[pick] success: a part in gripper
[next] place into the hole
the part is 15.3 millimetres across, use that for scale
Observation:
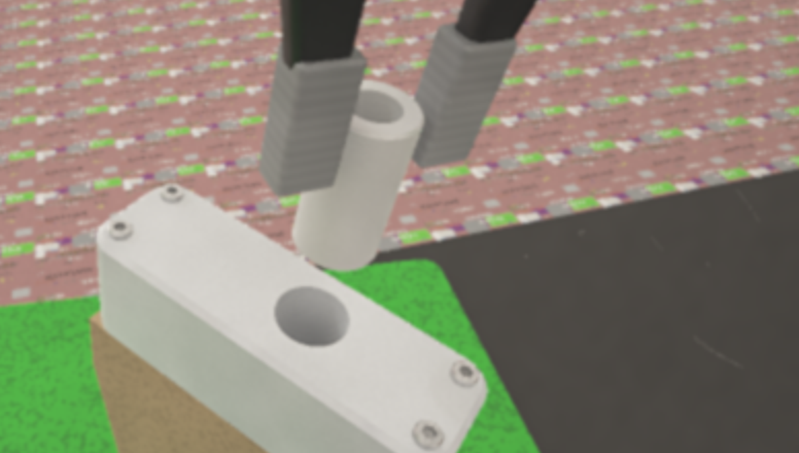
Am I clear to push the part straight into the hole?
Yes. It's lined up and straight, so guide it straight in.
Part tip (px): (334, 238)
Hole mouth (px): (312, 315)
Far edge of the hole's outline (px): (320, 288)
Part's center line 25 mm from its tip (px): (369, 122)
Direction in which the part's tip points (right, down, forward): [-0.14, 0.71, 0.70]
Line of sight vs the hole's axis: 40.4°
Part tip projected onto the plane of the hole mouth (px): (312, 315)
